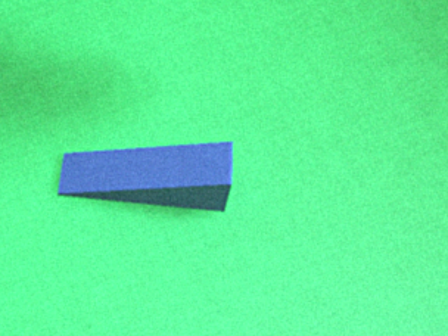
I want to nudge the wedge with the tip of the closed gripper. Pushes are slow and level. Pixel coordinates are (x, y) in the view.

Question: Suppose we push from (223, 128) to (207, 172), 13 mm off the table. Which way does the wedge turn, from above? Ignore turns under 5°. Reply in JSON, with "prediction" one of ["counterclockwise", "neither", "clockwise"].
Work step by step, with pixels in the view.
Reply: In the view, it goes mostly down.
The center of mass is at (167, 175).
The push's line passes right of the center of mass.
Pushing down, right of the center of mass, turns it clockwise.
Answer: {"prediction": "clockwise"}
